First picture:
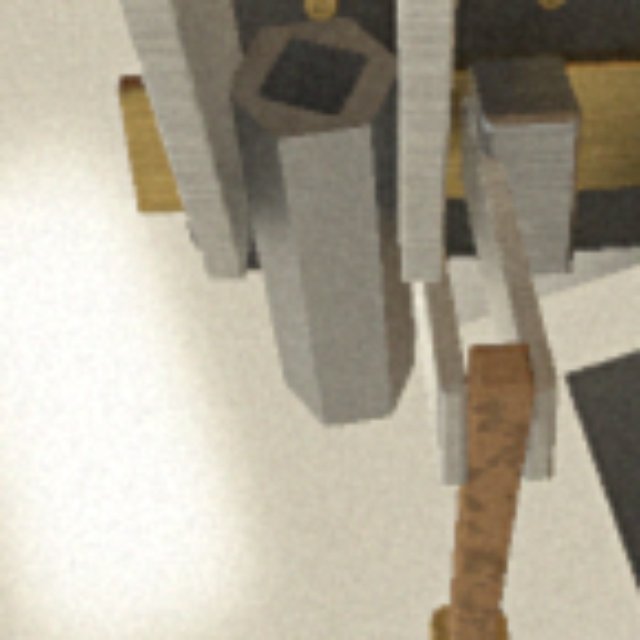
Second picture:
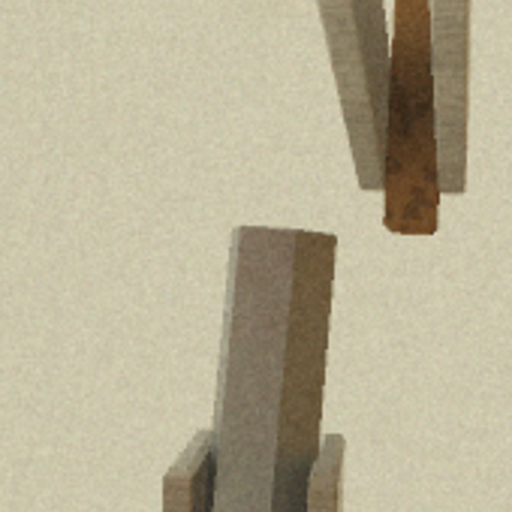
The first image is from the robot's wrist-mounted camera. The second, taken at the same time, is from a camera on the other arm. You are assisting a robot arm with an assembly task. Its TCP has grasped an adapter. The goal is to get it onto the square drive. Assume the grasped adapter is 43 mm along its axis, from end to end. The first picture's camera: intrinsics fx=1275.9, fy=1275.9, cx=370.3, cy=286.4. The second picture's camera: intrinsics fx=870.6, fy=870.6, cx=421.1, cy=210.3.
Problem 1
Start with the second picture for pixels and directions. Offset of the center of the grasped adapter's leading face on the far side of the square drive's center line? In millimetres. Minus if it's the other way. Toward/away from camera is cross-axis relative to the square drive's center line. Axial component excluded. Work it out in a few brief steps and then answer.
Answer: The second picture: leading end at [284, 230], square drive at [410, 233]
The first picture: leading end at [350, 374], square drive at [502, 365]
Let g be the gap along the axis, d the offset away from the second picture's camera, and s the offset to the right in the second picture
s ≈ -15.4 mm
In the second picture it looks 0.4 mm out along the axis: 1.0 g + 0.07 d + 0.01 s = 0.4
In the first picture it looks -2.8 mm out along the axis: 0.54 g - 0.84 d + 0.06 s = -2.8
Solving: g = 0.4 mm, d = 2.5 mm
=> 2.5

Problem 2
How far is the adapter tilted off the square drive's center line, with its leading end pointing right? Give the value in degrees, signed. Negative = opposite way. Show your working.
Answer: Leading end at [284, 230]
30 mm back along its center line: [260, 479]
If it were straight, that would be at [268, 480]
The difference has a component of 7.8 px left
At about 8.44 px/mm, that's 7.8 / 8.44 = 0.9 mm
Its rear end leans asin(0.9 / 30) = 2° that way, so its leading end points right
=> 2

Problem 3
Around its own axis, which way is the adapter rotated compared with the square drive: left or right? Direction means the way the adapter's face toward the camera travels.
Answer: right

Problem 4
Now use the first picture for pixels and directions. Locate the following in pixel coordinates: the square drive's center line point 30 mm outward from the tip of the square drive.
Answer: [524, 173]

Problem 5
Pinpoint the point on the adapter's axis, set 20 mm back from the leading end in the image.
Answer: [335, 256]

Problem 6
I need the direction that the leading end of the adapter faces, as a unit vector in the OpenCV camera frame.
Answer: [0.05, 0.58, 0.81]

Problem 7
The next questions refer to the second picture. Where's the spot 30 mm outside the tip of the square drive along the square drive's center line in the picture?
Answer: [398, 485]

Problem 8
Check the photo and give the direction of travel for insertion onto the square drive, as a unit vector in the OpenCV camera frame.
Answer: [0.05, -0.99, 0.10]

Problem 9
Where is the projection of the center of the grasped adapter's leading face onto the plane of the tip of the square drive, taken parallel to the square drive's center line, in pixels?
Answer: [284, 228]

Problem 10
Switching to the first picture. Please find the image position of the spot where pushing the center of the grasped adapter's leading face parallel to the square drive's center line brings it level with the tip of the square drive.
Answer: [350, 376]

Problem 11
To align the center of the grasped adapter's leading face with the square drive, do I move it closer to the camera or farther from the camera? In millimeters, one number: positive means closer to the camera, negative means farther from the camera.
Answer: -1.9

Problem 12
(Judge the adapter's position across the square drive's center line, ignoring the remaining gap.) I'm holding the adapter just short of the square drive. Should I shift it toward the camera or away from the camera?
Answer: I should shift it away from the camera.

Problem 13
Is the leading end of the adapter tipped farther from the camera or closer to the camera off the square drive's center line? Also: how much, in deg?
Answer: 0 deg
